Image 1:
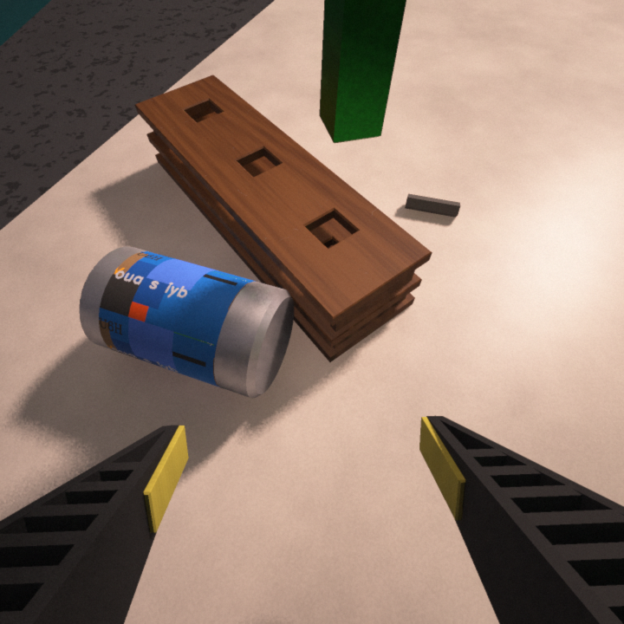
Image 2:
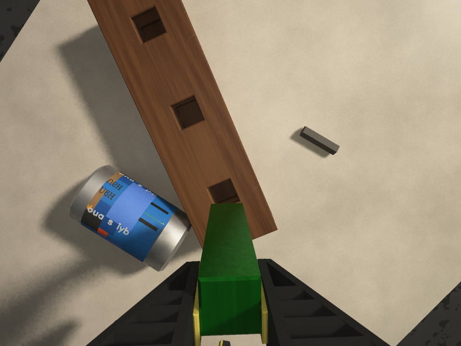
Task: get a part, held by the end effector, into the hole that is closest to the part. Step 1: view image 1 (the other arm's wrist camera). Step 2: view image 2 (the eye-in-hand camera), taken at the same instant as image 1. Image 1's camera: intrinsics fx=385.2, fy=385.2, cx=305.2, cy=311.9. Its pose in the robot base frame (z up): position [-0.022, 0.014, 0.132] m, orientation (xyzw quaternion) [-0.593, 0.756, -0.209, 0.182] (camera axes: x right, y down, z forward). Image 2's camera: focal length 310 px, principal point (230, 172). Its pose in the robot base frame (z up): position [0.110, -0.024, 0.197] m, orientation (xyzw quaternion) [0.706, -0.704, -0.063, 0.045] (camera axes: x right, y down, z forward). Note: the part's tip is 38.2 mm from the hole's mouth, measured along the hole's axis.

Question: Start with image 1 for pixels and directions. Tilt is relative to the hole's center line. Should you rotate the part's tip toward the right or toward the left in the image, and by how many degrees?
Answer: Toward the right, 2°
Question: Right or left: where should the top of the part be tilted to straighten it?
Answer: left
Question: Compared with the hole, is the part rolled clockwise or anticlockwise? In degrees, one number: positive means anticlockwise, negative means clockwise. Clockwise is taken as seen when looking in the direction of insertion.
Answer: -22
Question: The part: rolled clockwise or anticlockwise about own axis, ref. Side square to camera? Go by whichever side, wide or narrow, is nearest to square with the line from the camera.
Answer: anticlockwise
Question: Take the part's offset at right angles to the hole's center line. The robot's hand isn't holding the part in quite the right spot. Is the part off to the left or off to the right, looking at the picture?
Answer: It's off to the right.
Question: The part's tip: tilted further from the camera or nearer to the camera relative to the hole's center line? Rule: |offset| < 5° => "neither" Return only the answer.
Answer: neither
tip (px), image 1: (349, 127)
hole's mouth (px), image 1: (331, 227)
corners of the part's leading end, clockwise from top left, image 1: (322, 118), (362, 113), (377, 137), (334, 143)
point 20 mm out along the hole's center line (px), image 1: (332, 181)
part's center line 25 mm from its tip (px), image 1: (361, 18)
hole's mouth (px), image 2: (223, 194)
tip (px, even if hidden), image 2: (227, 218)
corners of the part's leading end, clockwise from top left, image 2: (212, 204), (240, 204), (241, 231), (213, 232)
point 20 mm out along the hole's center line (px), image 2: (221, 204)
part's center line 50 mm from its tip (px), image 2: (229, 271)
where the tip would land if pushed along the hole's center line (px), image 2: (229, 197)
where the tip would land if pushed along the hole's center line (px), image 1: (341, 228)
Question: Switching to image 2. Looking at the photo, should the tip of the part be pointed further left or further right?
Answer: It should be pointed further right.
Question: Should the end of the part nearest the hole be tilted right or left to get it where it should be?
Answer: right
